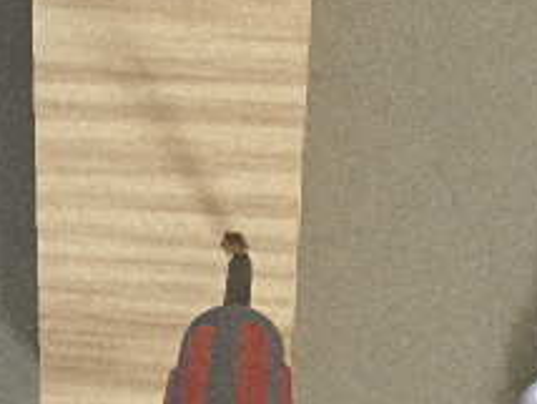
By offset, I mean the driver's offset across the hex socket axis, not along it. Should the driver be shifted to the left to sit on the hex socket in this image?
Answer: Yes
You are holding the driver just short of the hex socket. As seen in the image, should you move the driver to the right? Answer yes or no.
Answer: No
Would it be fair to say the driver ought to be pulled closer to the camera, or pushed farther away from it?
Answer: pulled
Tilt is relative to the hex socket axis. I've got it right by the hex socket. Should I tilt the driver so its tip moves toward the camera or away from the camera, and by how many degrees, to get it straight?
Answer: Tip toward the camera, 11°
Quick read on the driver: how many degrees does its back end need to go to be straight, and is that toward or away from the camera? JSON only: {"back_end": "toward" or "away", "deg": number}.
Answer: {"back_end": "away", "deg": 11}
